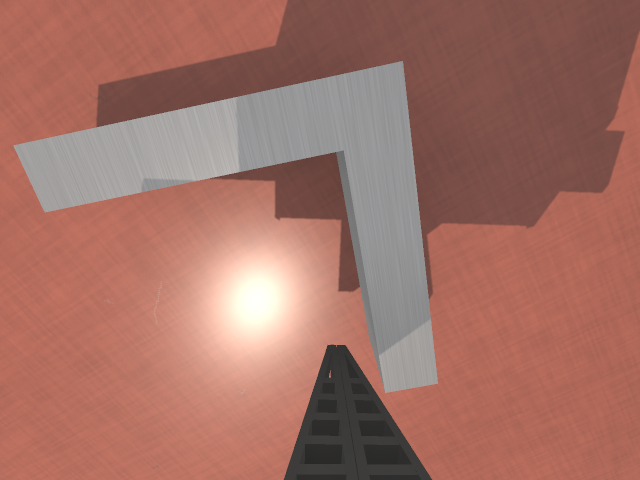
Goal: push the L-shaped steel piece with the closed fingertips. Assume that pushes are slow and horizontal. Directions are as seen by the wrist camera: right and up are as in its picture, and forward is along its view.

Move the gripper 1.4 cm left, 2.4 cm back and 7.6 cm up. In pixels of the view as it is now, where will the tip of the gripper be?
(287, 88)

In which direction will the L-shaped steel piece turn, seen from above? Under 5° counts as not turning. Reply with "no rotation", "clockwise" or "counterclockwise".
no rotation
